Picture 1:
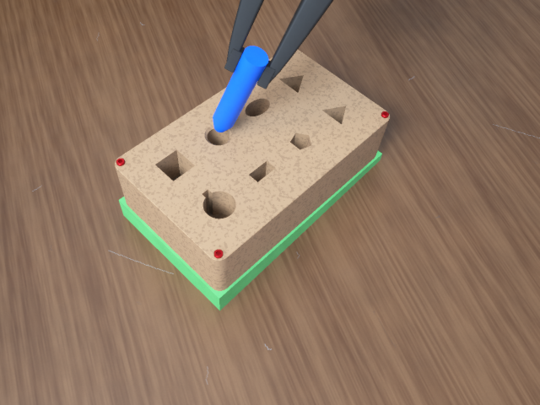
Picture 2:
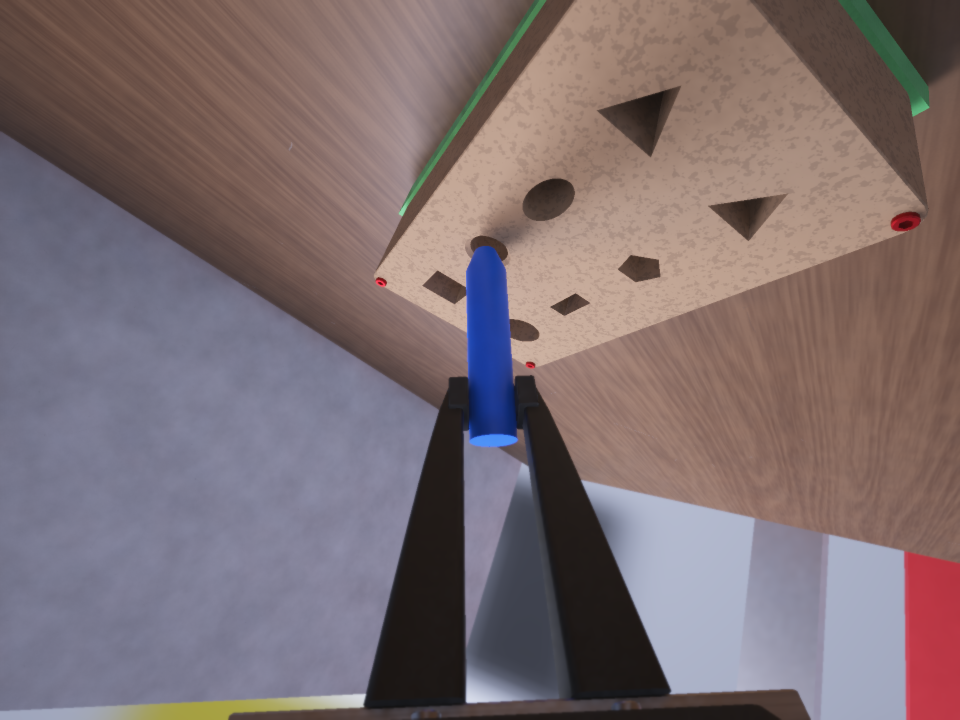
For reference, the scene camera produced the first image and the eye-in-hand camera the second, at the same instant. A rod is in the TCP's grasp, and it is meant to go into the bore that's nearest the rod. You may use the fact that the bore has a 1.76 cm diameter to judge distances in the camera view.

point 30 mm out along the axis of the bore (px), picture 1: (217, 108)
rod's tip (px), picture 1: (219, 127)
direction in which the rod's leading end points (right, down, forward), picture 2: [-0.03, -0.90, 0.42]

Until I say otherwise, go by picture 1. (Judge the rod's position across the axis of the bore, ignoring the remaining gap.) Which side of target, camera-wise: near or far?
Far.
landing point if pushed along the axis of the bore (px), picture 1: (219, 130)
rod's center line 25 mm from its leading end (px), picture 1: (229, 108)
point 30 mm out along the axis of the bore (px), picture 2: (467, 307)

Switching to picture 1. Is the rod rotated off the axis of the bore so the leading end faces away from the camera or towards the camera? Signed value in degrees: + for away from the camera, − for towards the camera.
+6

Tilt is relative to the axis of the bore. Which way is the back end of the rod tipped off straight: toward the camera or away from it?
The back end is tipped toward the camera.
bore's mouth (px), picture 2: (487, 252)
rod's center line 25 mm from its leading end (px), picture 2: (487, 302)
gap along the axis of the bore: 3.9 mm
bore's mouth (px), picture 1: (218, 134)

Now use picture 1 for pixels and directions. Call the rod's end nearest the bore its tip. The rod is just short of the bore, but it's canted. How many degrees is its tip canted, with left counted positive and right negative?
+17°

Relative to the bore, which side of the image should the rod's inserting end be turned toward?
Right
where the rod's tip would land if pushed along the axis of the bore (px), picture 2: (487, 246)
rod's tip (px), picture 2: (485, 252)

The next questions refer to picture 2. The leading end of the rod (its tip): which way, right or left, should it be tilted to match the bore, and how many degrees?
Right, 18°
